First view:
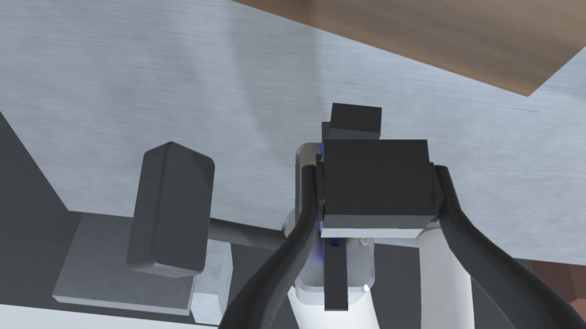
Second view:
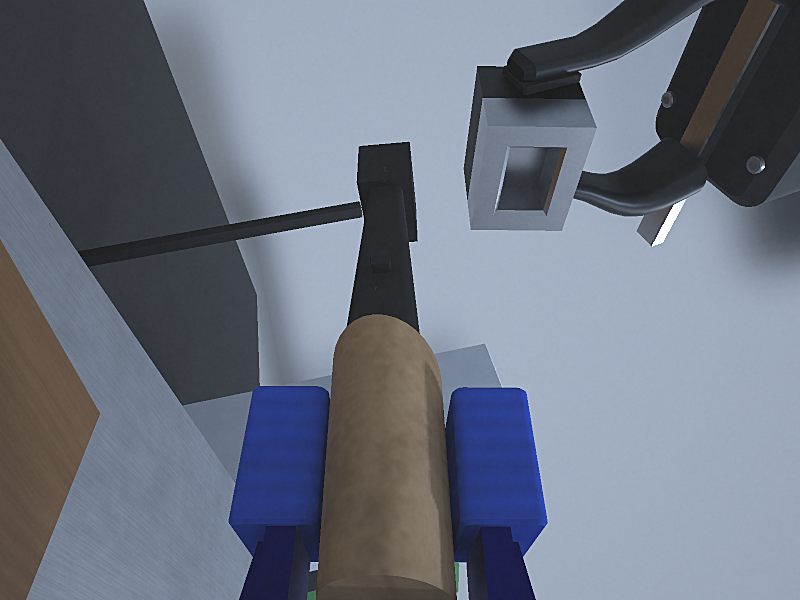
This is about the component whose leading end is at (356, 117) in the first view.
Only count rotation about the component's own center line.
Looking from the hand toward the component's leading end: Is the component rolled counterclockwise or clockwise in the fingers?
Counterclockwise
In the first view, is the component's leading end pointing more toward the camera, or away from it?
Toward
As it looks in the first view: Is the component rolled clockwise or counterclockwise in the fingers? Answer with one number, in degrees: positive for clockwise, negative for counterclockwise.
7
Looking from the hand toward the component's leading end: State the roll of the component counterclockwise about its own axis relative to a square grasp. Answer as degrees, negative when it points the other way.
7
